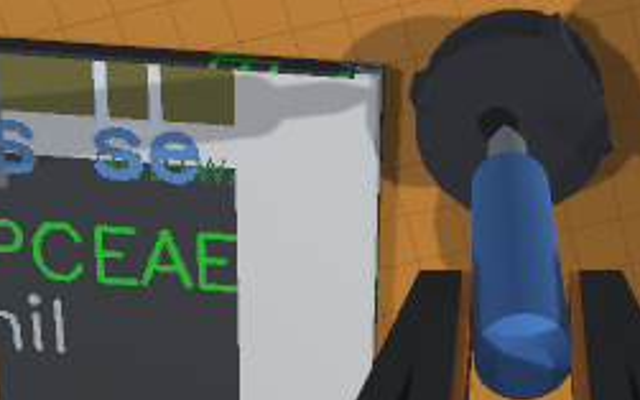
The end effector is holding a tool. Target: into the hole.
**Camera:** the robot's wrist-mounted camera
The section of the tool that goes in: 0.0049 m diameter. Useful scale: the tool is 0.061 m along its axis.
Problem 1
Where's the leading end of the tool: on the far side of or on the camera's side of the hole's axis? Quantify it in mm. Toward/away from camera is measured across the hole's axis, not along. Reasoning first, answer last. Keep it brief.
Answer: Tip at (505, 127), hole at (497, 126)
Gap along the axis ≈ 11.0 mm
Pushed straight in, it lands at (506, 99)
Its miss has a component of 27.3 px towards the camera
Scale that way ≈ 6.7 px/mm
Offset = 27.3 / 6.7 = 4.1 mm
Answer: 4.1 mm to the camera's side
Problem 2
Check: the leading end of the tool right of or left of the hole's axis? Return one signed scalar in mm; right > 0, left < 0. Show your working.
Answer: Tip at (505, 127), hole at (497, 126)
Gap along the axis ≈ 11.0 mm
Pushed straight in, it lands at (506, 99)
Its miss has a component of 7.4 px right
Scale that way ≈ 7.13 px/mm
Offset = 7.4 / 7.13 = 1.0 mm
Answer: 1.0
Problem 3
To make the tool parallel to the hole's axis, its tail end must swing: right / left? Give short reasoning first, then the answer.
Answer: Tip at (505, 127)
50 mm back along its center line: (519, 312)
If it were straight, that would be at (499, 312)
The difference has a component of 20.0 px right
At about 10.26 px/mm, that's 20.0 / 10.26 = 1.9 mm
Its tail end leans asin(1.9 / 50) = 2° that way, so its tip points left
Answer: left
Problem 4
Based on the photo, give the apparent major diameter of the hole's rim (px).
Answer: 42
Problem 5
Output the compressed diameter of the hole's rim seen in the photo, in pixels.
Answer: 39
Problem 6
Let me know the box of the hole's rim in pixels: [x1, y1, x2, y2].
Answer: [477, 106, 518, 145]
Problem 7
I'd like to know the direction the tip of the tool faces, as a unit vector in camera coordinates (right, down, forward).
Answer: [-0.04, -0.42, 0.91]
